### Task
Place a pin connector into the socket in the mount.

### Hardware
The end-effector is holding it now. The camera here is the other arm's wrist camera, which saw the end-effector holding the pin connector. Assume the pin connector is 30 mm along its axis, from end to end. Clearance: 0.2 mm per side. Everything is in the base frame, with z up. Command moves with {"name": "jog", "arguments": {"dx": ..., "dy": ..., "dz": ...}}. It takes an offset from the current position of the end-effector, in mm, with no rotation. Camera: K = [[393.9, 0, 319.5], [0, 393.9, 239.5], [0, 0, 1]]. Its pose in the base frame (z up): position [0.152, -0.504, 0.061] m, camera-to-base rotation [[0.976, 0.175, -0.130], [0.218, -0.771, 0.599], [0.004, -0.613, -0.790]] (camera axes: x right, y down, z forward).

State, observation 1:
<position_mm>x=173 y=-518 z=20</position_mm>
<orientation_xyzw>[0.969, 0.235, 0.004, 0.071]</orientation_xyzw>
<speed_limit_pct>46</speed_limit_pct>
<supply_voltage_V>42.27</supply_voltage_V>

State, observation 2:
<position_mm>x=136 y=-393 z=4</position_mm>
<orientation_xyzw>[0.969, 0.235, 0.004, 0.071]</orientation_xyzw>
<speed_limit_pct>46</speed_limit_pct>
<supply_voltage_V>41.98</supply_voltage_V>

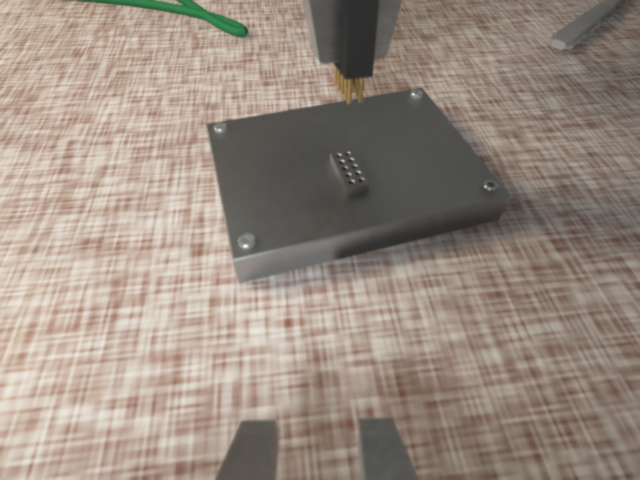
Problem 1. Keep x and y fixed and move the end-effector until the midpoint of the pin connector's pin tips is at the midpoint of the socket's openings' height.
{"name": "jog", "arguments": {"dx": 0, "dy": 0, "dz": -25}}
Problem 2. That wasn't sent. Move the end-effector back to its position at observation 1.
{"name": "jog", "arguments": {"dx": 37, "dy": -125, "dz": 16}}
